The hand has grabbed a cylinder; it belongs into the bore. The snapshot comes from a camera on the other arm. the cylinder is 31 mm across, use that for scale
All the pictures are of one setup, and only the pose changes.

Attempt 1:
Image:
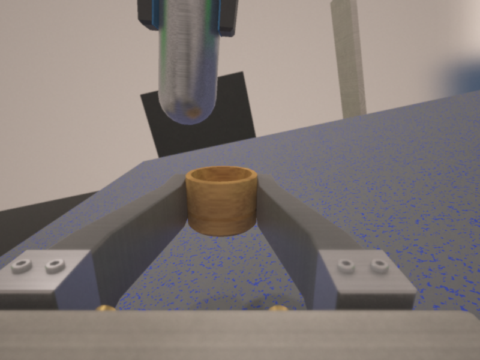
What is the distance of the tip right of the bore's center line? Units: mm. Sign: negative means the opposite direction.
-17.6
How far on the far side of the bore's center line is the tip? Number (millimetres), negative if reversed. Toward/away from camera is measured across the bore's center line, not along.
21.5
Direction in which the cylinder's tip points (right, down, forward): [-0.08, 0.96, 0.26]

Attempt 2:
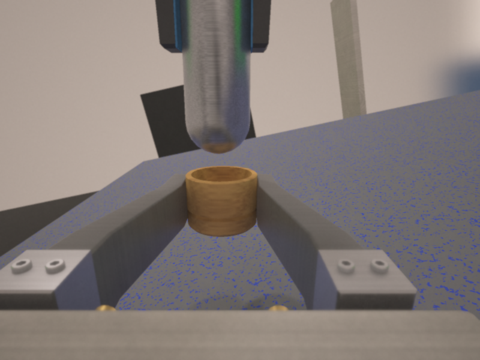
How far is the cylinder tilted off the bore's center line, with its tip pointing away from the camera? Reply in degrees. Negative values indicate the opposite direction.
0.0
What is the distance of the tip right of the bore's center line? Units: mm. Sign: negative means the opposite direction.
-1.3
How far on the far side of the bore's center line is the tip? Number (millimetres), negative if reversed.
-1.6
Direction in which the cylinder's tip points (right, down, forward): [0.00, 0.96, 0.27]

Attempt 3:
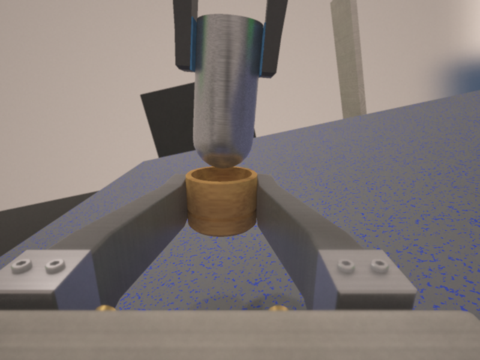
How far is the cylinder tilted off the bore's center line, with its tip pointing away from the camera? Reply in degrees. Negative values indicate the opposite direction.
0.7
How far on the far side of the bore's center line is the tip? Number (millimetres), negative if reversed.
5.8
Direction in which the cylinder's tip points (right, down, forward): [-0.08, 0.96, 0.27]

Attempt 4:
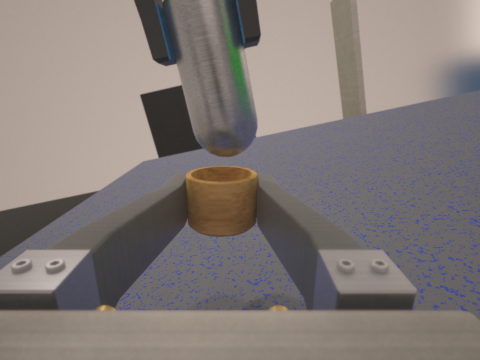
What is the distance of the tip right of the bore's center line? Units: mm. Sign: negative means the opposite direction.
5.3
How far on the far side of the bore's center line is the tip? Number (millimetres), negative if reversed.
-4.5
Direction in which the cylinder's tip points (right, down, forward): [0.20, 0.94, 0.27]

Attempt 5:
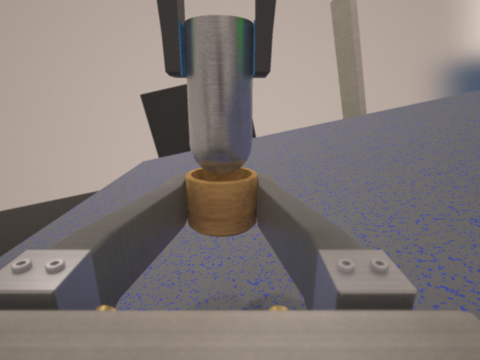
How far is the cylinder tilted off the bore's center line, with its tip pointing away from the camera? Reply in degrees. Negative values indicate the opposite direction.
0.0
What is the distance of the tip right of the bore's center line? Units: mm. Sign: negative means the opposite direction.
0.0
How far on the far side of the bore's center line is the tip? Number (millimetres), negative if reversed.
0.0
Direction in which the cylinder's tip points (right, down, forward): [0.00, 0.96, 0.27]

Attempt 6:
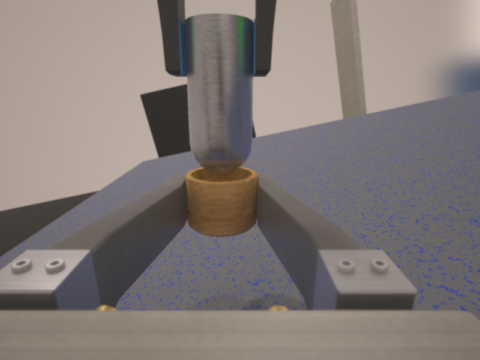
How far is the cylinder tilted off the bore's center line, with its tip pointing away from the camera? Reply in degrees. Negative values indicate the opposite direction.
0.1
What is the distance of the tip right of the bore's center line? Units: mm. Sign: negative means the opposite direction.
0.0
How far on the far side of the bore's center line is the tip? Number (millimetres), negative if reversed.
0.1
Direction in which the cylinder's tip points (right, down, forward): [0.00, 0.96, 0.27]

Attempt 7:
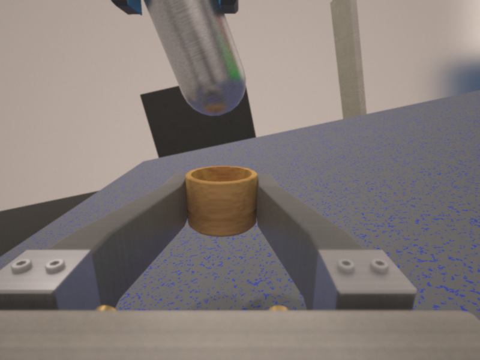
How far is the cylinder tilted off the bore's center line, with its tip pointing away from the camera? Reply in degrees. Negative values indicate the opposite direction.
-1.3
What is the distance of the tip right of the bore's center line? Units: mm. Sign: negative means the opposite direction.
2.2
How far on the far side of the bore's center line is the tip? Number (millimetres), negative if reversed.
-1.7
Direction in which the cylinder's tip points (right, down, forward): [0.35, 0.90, 0.25]

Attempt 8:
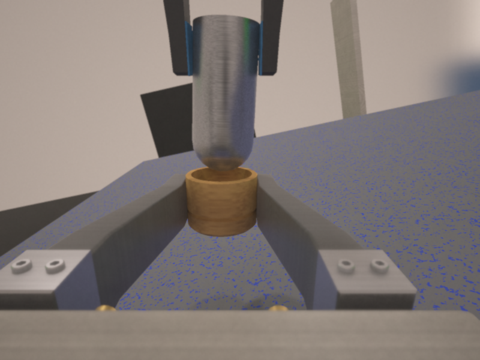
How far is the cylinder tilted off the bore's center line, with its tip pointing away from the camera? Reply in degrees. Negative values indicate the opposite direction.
0.2
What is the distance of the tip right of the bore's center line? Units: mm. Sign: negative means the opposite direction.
0.4
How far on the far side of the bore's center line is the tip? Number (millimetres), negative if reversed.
3.2
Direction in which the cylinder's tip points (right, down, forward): [-0.04, 0.96, 0.27]
